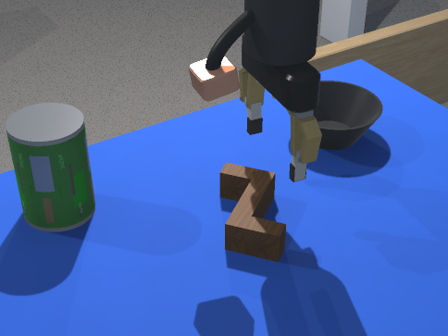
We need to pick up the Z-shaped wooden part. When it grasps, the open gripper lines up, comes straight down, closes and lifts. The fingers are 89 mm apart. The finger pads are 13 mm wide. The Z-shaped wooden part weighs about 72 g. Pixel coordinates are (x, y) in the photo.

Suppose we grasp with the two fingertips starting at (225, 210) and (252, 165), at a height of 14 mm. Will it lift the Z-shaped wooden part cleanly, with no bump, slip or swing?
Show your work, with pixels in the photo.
Way in: clear.
The fingers overlap it by 19 mm from their tips.
Width at the pads: 20 mm
Once gripped, the pads press on it head-on.
Weight: about 72 g
Center of mass: (251, 209), 49 mm horizontally from the middle of where it's gripped
The pads can hold that.
Answer: Yes
